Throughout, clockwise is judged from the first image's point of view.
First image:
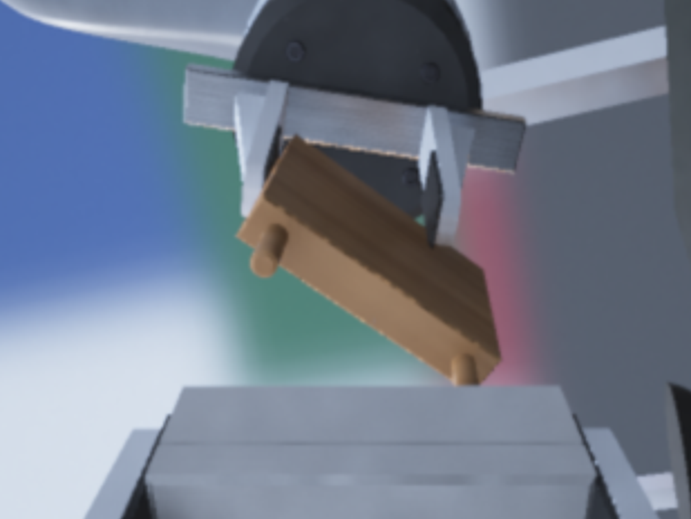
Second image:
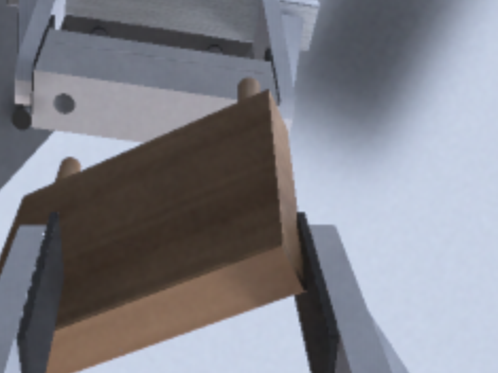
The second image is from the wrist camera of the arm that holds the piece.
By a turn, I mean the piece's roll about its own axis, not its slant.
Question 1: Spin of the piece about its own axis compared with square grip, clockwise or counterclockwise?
Clockwise
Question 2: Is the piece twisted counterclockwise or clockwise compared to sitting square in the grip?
Clockwise
